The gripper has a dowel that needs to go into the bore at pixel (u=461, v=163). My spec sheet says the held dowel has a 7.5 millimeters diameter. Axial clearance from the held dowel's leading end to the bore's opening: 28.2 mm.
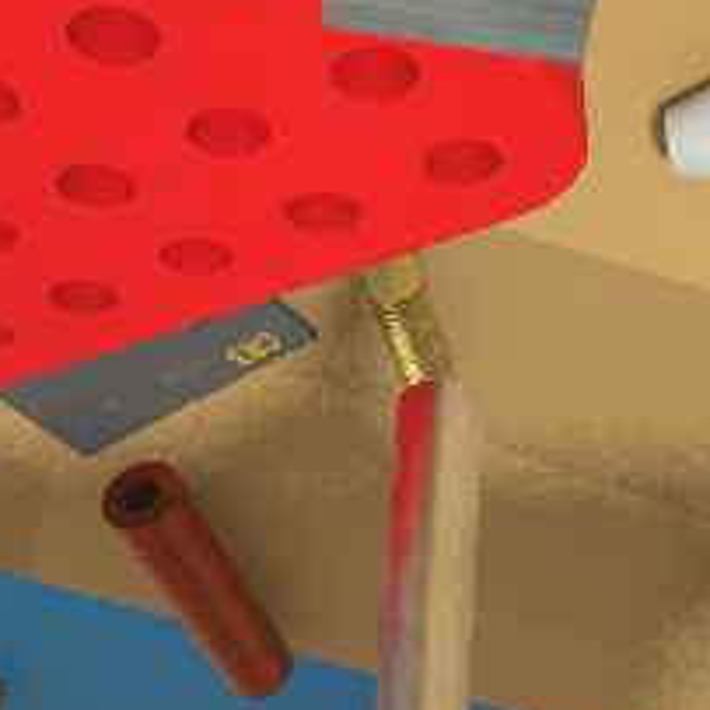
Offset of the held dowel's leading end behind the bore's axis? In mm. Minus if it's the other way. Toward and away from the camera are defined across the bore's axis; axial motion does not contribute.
-6.9
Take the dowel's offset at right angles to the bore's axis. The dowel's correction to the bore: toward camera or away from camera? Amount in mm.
Away from camera, 6.9 mm.
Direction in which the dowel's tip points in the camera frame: [0.07, -0.87, 0.49]
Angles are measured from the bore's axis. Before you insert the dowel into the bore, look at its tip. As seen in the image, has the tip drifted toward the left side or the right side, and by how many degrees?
The right side, 4.7 degrees
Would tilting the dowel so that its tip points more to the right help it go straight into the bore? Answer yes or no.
no
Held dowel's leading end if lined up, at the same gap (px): (473, 423)
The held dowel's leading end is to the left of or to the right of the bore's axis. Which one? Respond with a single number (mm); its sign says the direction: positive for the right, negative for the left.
-2.8
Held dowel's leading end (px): (441, 392)
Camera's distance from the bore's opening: 14.8 cm
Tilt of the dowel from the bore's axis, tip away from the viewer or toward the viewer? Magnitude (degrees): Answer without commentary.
Away, 9.7 deg
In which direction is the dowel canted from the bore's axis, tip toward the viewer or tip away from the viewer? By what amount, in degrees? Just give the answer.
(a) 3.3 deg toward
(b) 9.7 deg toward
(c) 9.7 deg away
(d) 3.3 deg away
c
